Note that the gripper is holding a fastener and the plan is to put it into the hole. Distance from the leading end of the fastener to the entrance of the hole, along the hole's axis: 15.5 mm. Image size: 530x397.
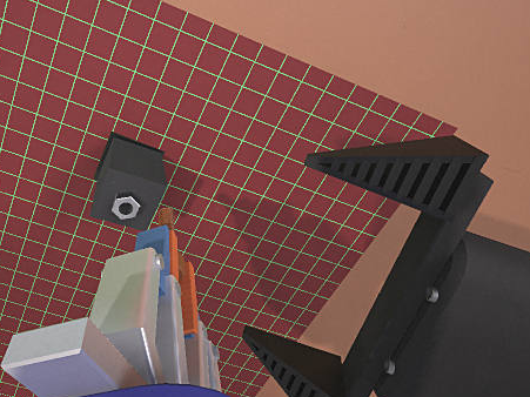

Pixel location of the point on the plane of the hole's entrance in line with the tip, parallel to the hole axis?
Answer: (163, 195)

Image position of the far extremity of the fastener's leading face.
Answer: (166, 218)

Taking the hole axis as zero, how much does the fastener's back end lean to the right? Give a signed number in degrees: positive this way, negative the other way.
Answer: -6

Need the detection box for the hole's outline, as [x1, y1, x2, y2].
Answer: [118, 202, 133, 214]

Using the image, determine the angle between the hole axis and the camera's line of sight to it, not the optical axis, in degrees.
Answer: 37

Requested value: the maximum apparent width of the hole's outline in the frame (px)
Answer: 15

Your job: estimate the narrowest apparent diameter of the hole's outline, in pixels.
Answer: 12

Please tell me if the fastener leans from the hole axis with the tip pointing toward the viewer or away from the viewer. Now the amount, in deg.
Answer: 7° toward

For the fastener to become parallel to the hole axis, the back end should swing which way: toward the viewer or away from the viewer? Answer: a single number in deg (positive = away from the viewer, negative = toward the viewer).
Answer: -7

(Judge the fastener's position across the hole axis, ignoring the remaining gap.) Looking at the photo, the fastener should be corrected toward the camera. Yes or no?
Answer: No

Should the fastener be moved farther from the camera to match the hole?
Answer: Yes

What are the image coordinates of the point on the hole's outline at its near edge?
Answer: (125, 202)

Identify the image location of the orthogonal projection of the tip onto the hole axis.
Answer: (125, 227)

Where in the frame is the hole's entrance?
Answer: (125, 208)

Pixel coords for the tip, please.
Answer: (166, 212)

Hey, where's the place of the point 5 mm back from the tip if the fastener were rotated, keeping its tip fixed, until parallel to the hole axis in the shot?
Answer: (167, 219)

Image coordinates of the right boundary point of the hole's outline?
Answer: (133, 208)

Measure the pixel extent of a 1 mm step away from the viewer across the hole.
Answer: 1.5

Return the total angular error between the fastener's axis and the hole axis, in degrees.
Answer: 9
